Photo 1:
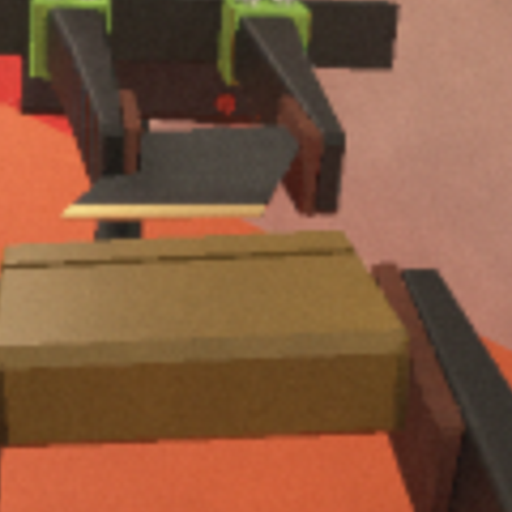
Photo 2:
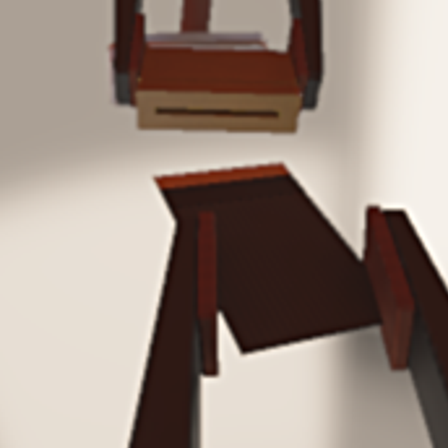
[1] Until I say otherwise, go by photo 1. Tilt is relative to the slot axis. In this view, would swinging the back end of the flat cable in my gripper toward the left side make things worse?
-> No
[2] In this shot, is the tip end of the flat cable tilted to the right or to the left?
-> It's tilted to the left.
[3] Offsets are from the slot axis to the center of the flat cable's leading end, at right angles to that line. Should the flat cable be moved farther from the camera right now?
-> No
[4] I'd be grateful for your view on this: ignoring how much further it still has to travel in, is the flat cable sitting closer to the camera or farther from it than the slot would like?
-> farther
